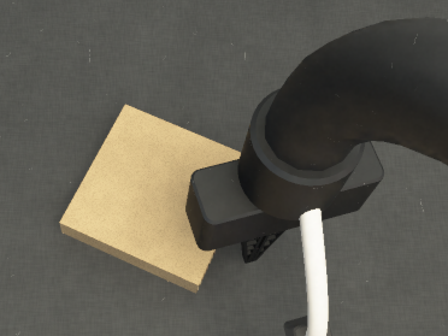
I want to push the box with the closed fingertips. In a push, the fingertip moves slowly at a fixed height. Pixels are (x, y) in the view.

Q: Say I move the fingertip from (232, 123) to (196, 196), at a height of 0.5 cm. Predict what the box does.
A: It slides, and turns clockwise by about 20° (seen from above).
